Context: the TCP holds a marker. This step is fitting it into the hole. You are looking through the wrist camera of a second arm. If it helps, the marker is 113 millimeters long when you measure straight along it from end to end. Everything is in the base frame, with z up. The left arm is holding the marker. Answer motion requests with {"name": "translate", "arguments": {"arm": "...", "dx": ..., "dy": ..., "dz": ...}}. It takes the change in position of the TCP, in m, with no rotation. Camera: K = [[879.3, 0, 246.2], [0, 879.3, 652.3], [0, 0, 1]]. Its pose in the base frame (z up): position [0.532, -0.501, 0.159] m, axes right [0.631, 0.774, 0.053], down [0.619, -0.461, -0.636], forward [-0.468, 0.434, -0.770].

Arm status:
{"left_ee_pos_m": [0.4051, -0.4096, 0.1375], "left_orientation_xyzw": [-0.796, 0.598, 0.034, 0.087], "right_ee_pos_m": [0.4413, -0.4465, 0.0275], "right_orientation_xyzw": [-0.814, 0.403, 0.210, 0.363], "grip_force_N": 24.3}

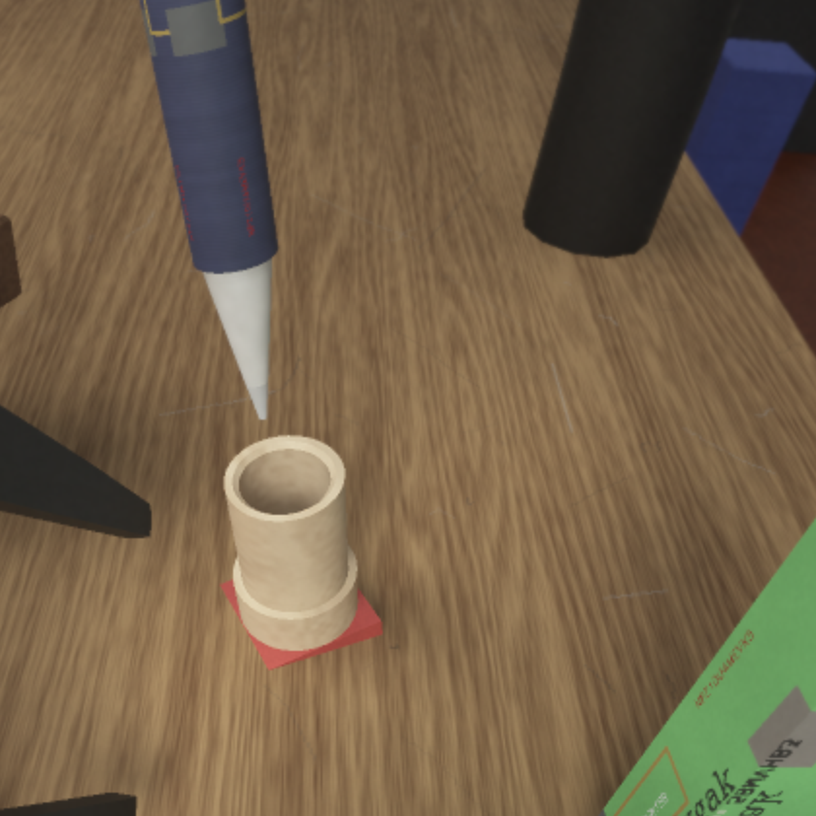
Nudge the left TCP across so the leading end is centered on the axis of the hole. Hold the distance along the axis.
{"name": "translate", "arguments": {"arm": "left", "dx": 0.0056, "dy": -0.0007, "dz": 0.0002}}
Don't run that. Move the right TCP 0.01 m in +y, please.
{"name": "translate", "arguments": {"arm": "right", "dx": 0.0000, "dy": 0.0100, "dz": 0.0000}}
